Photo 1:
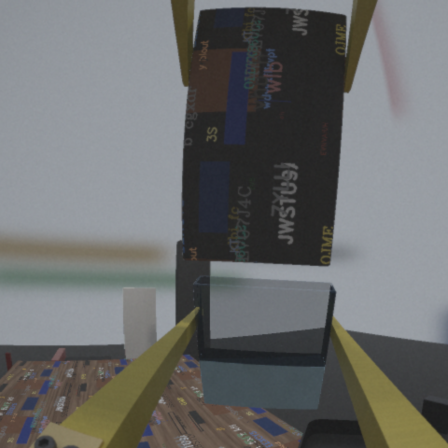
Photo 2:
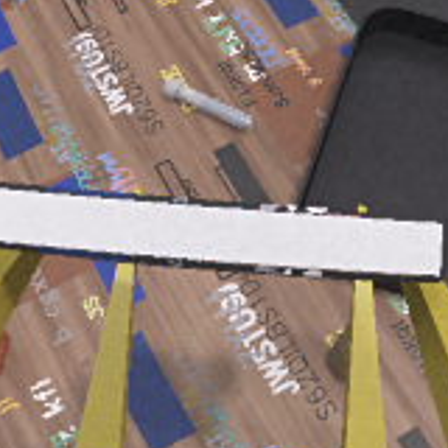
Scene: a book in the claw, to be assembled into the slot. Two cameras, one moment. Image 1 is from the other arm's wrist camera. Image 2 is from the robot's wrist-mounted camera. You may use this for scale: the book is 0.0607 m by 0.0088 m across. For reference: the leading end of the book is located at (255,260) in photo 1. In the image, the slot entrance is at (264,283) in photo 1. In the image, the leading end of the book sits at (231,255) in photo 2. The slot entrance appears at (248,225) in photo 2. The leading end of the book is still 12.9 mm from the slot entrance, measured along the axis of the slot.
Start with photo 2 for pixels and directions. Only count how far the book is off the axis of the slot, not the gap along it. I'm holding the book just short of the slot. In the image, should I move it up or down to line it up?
up
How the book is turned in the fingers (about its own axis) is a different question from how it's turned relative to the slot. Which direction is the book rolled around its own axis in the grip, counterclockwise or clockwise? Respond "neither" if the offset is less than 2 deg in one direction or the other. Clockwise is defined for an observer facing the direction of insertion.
neither
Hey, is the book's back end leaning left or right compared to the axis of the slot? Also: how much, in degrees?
0 deg
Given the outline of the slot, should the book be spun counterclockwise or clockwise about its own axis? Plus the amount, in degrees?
0 deg
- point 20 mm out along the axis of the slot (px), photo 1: (266,240)
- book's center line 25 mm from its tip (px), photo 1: (258,199)
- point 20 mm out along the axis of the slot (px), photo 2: (249,221)
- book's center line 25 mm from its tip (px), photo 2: (229,252)
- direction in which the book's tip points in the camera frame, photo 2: [-0.07, 0.16, 0.98]
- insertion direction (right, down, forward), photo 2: [-0.08, 0.16, 0.98]
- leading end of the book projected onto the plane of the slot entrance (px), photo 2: (232,256)
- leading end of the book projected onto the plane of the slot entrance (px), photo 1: (255,289)
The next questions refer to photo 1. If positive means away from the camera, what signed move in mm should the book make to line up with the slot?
+8 mm
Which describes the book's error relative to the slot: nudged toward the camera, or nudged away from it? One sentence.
It's nudged toward the camera.
